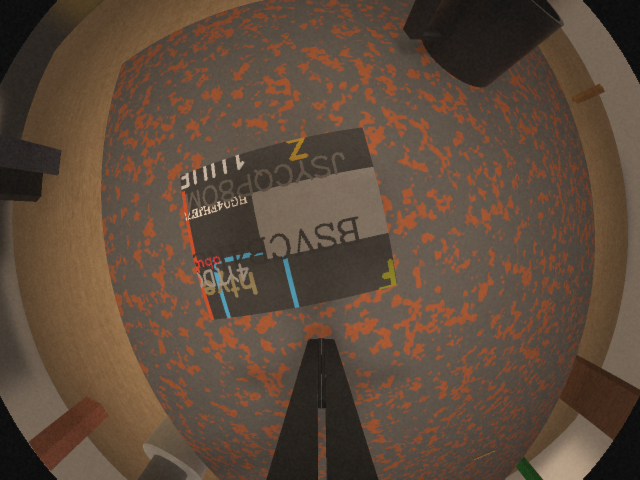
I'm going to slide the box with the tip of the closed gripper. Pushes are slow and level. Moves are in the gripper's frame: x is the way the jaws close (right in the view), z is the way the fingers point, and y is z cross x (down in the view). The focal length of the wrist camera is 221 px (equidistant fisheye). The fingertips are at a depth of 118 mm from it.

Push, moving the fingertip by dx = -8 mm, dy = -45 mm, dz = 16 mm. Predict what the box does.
It slides along with almost no turn.
